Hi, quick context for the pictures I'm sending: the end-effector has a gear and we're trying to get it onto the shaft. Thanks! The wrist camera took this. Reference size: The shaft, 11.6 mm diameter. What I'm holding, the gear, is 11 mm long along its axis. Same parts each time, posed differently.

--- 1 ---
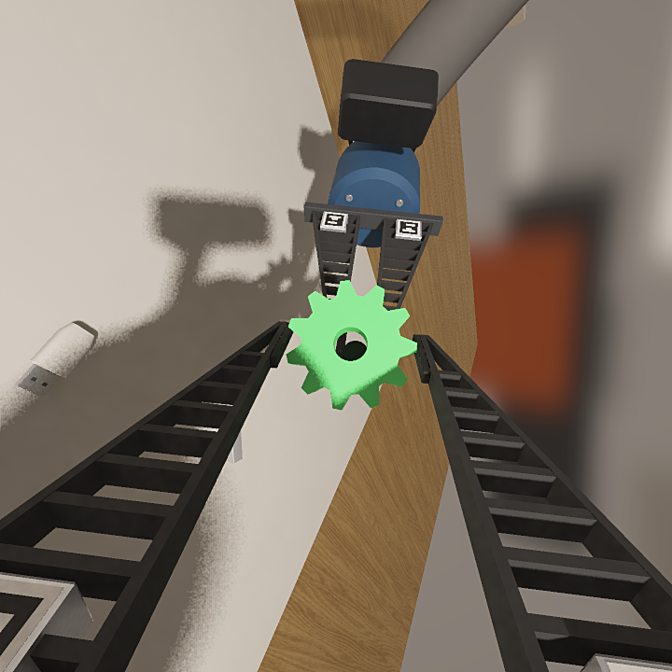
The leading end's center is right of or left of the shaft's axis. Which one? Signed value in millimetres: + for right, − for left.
-1.9
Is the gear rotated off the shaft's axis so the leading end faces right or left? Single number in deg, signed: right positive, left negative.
0.6
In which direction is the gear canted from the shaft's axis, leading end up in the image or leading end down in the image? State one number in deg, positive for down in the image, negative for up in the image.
0.8
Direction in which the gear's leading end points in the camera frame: [0.05, 0.14, 0.99]

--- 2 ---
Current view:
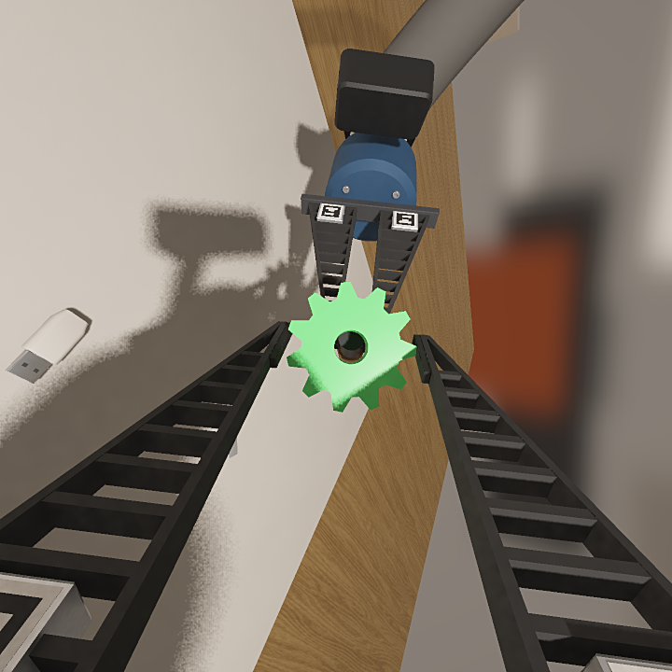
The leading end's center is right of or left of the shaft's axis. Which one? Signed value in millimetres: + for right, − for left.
-0.9
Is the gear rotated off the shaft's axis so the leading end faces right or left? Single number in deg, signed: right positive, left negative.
-2.1
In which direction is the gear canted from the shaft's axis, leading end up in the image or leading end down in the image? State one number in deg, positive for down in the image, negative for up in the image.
-6.4
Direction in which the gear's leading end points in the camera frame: [0.00, 0.03, 1.00]

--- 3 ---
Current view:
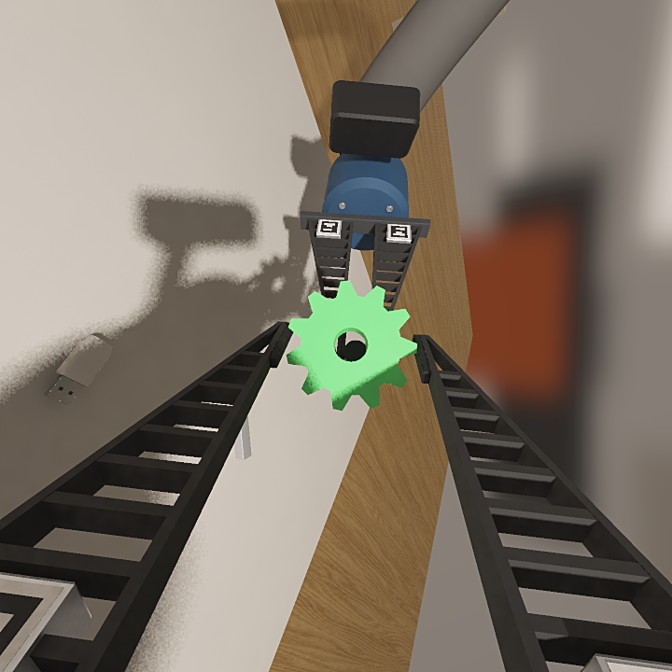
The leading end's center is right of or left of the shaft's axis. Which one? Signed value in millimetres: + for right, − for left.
-2.6
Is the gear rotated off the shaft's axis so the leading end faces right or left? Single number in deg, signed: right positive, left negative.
0.0
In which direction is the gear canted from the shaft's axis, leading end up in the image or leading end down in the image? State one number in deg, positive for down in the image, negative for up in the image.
0.0
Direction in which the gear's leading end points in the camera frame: [0.04, 0.11, 0.99]

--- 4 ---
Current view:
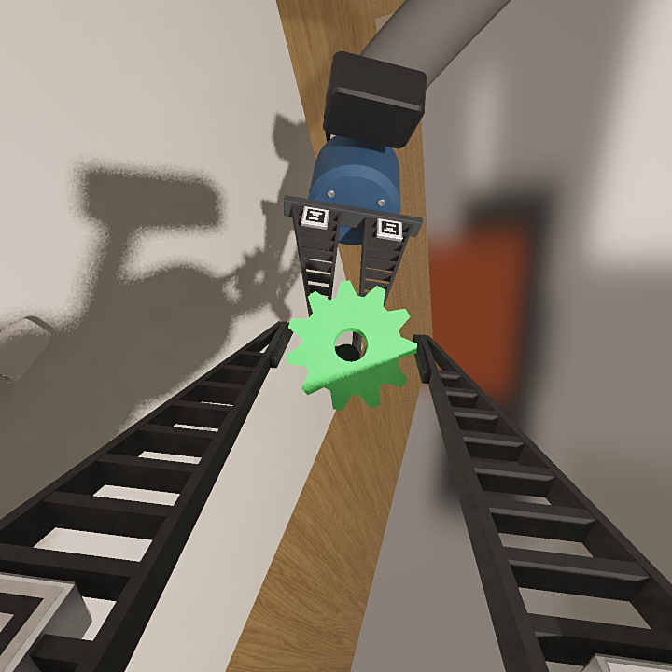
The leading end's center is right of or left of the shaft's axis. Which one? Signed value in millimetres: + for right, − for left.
0.4
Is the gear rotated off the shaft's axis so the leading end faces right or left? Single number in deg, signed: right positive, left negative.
6.6
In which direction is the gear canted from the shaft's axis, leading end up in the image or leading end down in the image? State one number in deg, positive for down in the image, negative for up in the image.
0.9
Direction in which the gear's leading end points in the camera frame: [0.04, 0.11, 0.99]
